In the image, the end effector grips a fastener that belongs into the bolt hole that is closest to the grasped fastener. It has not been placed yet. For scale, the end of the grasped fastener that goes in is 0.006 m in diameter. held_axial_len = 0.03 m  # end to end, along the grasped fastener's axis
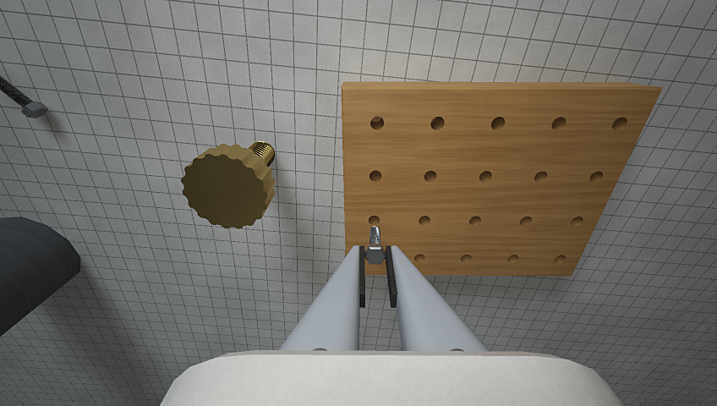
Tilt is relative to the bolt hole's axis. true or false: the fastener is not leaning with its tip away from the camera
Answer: false
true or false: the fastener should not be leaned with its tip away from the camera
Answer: true
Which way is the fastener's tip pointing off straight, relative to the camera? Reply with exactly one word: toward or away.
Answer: away
